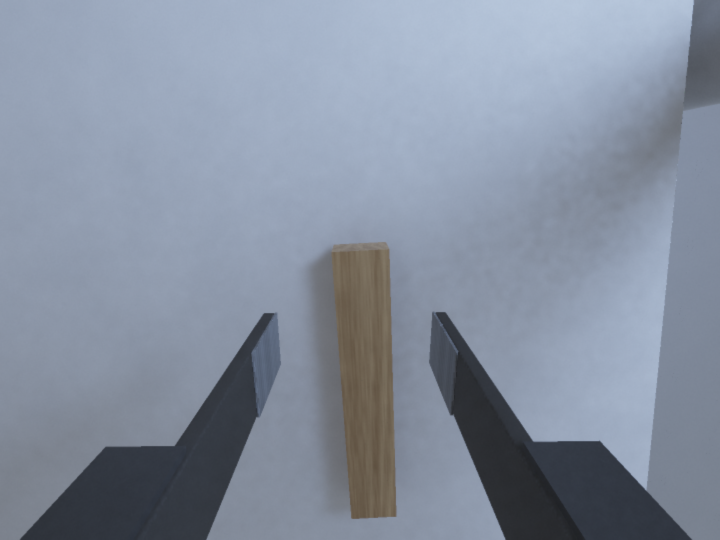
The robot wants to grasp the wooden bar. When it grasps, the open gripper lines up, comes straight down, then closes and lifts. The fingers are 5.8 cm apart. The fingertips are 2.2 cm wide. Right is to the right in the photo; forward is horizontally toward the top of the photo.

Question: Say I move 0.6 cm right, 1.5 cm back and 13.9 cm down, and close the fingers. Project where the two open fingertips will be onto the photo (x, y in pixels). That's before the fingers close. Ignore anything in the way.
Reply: [325, 274] and [398, 274]

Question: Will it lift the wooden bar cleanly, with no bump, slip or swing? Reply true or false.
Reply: true

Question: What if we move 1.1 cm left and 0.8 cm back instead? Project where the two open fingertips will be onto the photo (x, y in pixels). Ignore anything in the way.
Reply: [252, 357] and [401, 356]

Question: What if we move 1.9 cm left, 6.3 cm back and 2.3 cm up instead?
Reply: [224, 524] and [381, 521]

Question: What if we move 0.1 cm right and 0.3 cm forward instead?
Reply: [280, 331] and [432, 330]

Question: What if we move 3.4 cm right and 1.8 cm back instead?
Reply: [368, 379] and [512, 378]
